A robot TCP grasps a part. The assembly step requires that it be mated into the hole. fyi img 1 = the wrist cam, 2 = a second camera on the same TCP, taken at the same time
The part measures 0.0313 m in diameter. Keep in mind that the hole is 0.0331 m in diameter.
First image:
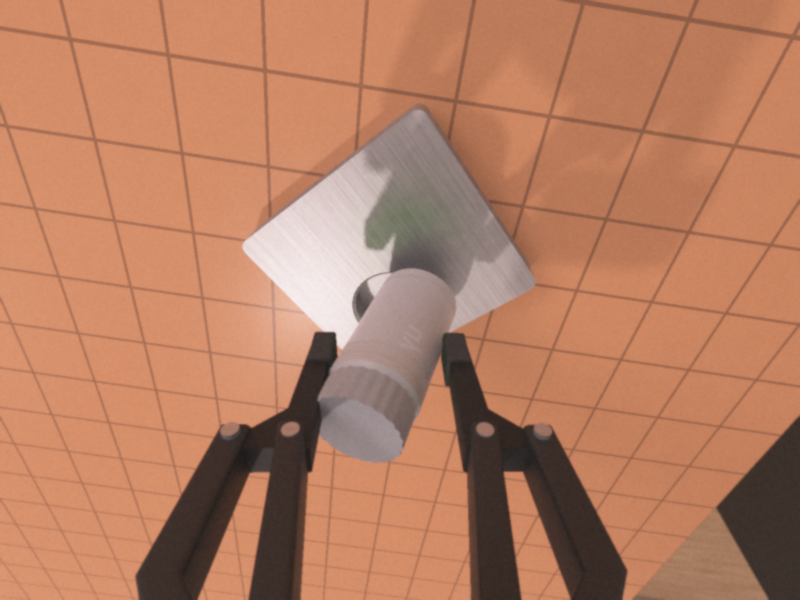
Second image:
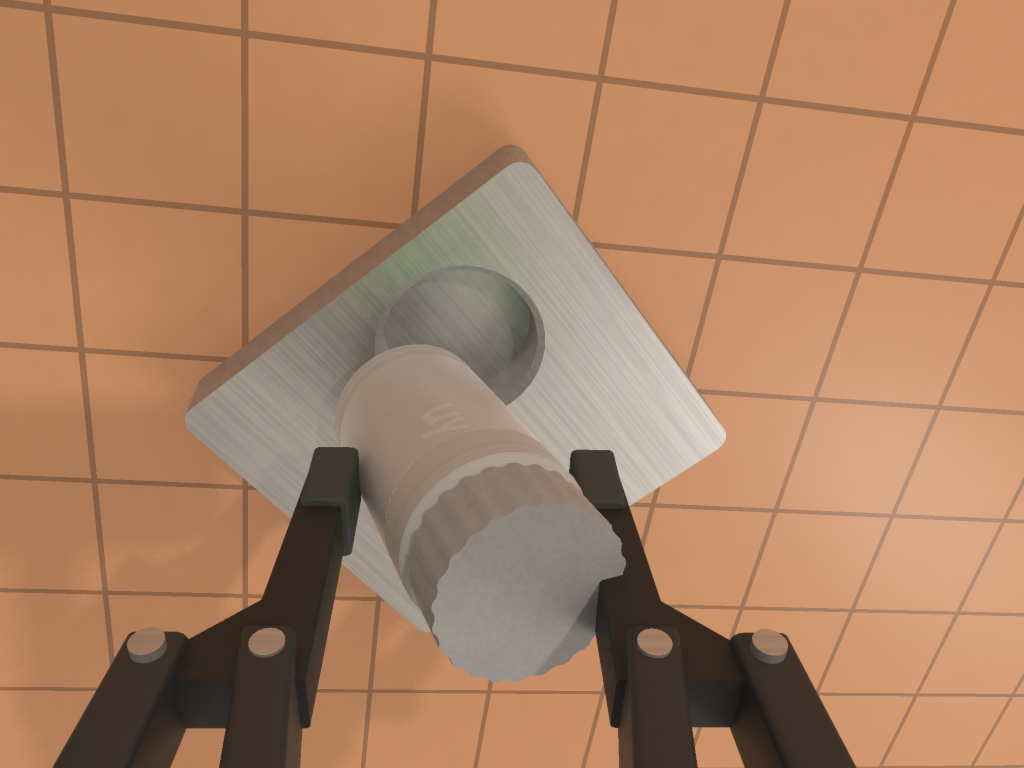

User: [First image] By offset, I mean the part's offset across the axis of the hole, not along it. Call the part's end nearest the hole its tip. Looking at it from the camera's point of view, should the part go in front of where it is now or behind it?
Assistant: behind
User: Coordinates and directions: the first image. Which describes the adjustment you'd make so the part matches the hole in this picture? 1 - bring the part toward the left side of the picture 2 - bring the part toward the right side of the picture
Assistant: 1
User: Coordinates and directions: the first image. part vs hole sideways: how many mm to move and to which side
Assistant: 11 mm, left
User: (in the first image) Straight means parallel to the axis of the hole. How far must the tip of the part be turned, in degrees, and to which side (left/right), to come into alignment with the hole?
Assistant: 14 degrees, left
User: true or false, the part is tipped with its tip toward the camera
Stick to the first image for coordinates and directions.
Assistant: true
